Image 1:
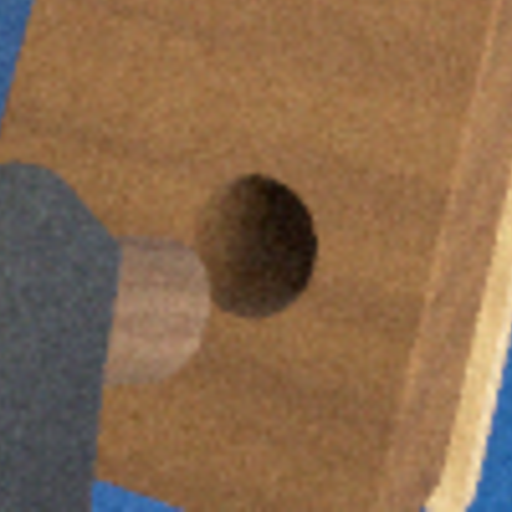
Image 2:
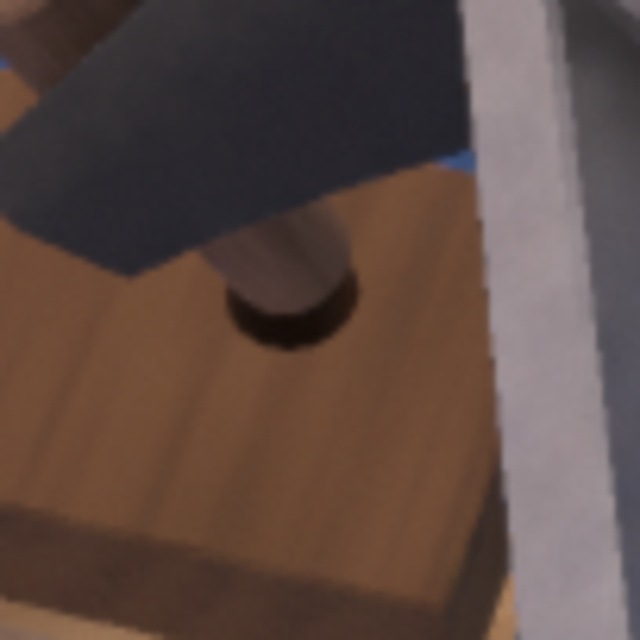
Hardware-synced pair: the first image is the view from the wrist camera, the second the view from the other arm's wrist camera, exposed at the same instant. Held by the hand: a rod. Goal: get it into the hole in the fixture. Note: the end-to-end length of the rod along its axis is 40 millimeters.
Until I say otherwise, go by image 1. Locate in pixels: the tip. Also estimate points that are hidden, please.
[156, 309]

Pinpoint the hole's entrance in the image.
[253, 246]

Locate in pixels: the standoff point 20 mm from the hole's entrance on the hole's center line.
[115, 340]

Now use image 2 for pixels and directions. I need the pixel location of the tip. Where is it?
[295, 259]

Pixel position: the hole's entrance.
[292, 293]

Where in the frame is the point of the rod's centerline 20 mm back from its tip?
[164, 123]

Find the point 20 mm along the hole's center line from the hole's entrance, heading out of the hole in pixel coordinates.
[251, 127]

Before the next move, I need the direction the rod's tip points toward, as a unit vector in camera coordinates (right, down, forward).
[0.26, 0.35, 0.90]

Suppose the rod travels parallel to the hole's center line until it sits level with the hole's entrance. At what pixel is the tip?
[312, 328]

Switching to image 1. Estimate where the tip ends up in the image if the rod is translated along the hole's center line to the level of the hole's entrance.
[213, 270]

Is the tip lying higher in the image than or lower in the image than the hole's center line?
Lower

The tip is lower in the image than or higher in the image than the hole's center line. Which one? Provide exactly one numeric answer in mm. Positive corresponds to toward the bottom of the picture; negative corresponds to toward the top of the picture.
1.6

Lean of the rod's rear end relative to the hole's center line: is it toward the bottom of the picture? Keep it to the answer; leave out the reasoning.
No

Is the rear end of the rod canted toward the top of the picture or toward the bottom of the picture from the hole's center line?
Up
